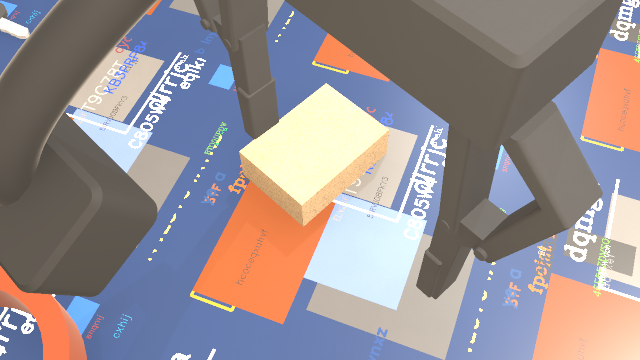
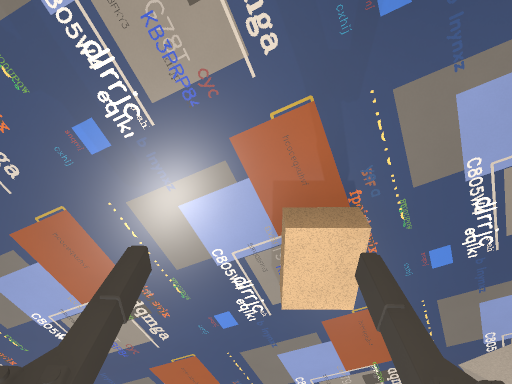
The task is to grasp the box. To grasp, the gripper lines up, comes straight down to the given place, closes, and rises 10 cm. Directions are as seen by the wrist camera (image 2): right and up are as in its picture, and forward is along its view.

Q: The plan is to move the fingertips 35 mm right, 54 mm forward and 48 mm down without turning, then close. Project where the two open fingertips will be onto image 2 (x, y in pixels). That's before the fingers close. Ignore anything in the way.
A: [230, 309] and [379, 314]

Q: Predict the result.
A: The fingers miss it, and close on air.
